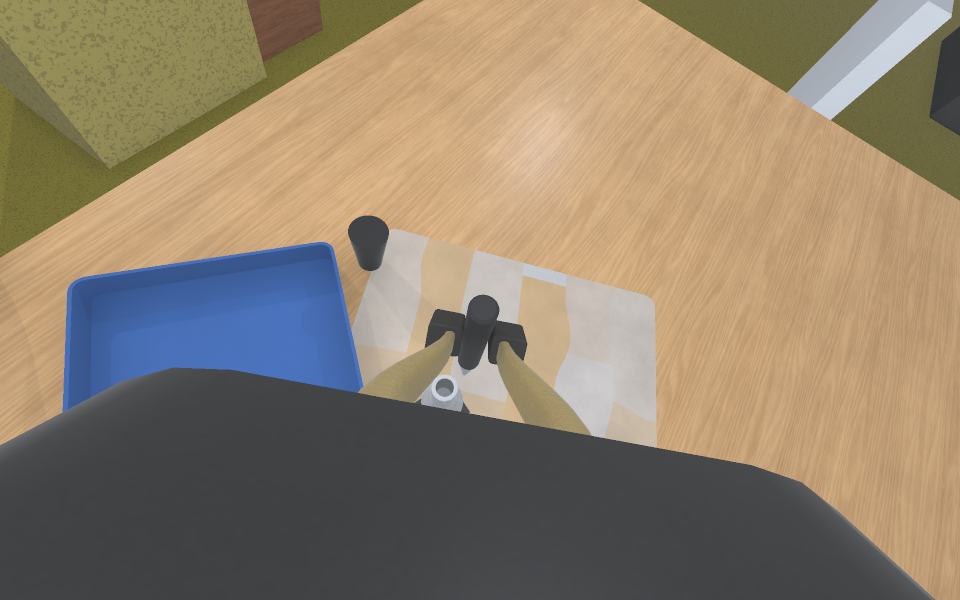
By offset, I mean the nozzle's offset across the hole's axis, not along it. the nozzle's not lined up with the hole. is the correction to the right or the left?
to the left
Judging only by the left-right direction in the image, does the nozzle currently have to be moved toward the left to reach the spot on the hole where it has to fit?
Yes
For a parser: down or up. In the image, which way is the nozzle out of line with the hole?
up
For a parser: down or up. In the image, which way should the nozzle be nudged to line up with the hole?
down
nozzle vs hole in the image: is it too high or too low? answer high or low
high
